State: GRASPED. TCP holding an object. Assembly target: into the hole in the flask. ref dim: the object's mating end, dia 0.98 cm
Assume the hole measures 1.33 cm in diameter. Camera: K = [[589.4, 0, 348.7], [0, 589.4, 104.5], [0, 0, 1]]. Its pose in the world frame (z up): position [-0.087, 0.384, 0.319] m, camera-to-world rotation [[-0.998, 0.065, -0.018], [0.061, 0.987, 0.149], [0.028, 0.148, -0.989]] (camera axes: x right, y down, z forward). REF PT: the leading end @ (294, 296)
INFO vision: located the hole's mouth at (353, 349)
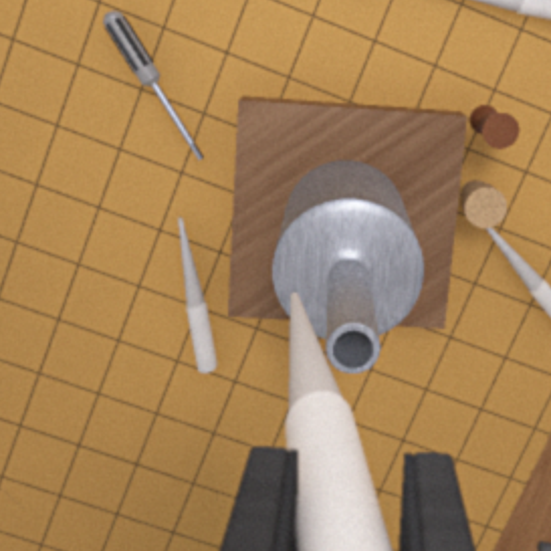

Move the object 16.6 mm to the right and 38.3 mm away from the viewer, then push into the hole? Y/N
No. Tilt the object's tail end 8.0° to the left and 4.0° away from the viewer, pivoting on its leading end. Then make that move, and slide it straight in.

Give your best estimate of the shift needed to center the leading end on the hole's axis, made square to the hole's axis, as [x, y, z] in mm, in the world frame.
[-13.5, 39.5, 0.0]

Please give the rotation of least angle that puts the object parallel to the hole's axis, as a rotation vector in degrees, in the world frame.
[-3, 8, 0]

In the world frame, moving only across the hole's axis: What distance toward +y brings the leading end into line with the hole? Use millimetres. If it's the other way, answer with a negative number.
39.5
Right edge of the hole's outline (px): (373, 349)
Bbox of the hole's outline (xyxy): [332, 330, 373, 368]
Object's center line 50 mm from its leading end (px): (318, 418)
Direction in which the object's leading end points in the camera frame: [-0.17, -0.08, 0.98]
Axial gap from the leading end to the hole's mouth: 40.3 mm
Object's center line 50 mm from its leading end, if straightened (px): (274, 440)
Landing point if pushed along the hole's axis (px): (302, 236)
